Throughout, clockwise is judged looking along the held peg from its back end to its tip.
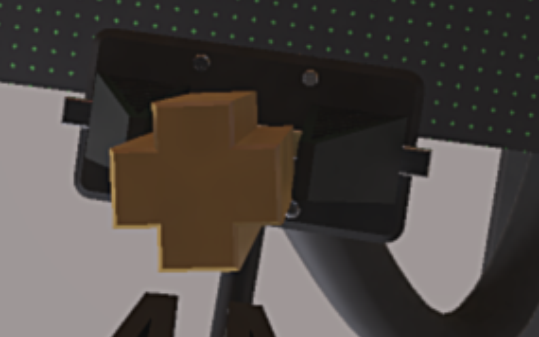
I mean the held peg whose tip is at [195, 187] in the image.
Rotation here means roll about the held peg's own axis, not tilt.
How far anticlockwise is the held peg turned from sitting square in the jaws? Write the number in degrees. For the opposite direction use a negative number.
-10

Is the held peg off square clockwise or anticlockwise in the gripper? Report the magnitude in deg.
10° clockwise
